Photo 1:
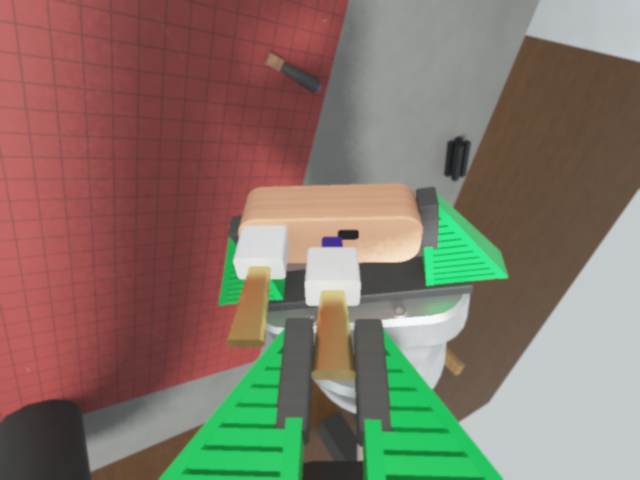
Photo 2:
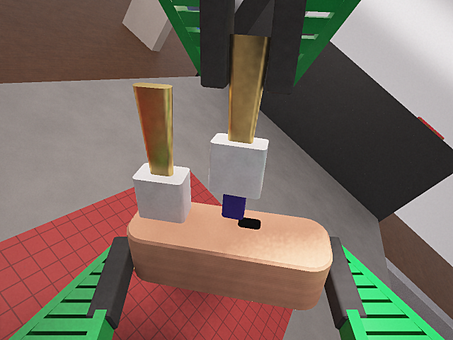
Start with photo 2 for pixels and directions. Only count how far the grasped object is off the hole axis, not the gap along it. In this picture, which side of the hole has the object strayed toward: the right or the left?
It has strayed toward the left.

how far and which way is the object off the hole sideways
4.7 mm left

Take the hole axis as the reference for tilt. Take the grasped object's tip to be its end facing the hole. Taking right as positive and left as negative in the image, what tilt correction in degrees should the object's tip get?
2°

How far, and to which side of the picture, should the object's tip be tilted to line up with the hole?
2° to the right

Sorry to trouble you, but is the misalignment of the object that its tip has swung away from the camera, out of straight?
No

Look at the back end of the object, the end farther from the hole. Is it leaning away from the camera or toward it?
Away

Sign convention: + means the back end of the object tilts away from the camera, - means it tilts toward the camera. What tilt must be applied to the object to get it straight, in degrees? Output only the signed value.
-7
